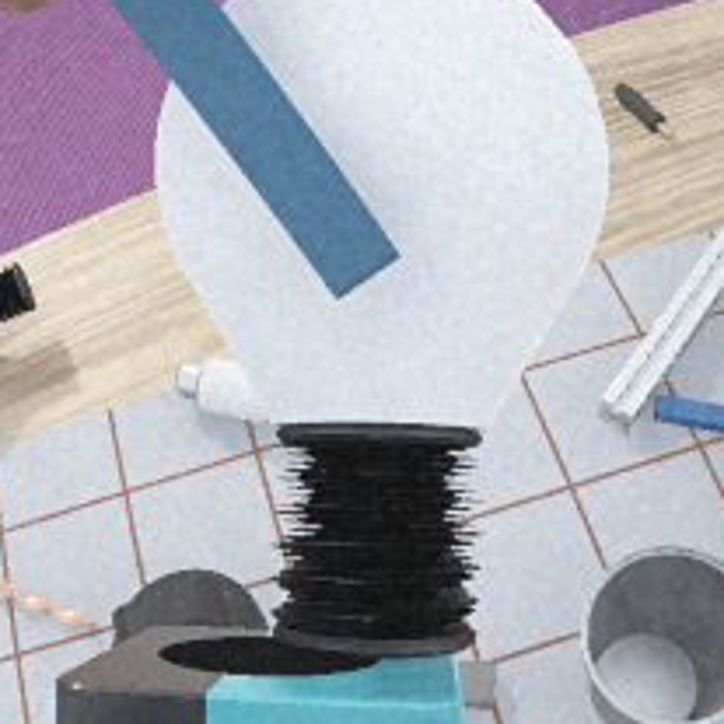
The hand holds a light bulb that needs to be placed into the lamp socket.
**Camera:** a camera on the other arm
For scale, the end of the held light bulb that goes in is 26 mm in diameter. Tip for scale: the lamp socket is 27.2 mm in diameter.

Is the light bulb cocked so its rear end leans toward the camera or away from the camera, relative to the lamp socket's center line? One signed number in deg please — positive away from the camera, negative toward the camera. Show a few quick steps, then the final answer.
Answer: If it were straight, the light bulb would be seen about 81° from end-on
It's seen about 81° from end-on
Its rear end leans 81 - 81 = 0°
So: 0
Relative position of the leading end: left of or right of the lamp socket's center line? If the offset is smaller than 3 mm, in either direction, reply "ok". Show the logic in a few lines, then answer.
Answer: Leading end at (374, 641), lamp socket at (269, 654)
Gap along the axis ≈ 1.8 mm
Pushed straight in, it lands at (373, 655)
Its miss has a component of 103.8 px right
Scale that way ≈ 8.19 px/mm
Offset = 103.8 / 8.19 = 12.7 mm
So: Right
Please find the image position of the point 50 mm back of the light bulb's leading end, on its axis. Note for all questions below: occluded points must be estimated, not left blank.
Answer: (382, 234)
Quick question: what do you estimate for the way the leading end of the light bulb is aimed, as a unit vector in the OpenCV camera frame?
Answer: [-0.02, 1.00, 0.04]
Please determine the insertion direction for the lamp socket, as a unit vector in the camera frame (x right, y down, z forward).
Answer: [-0.02, 1.00, 0.04]
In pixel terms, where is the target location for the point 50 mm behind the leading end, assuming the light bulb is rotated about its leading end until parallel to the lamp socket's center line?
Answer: (382, 234)
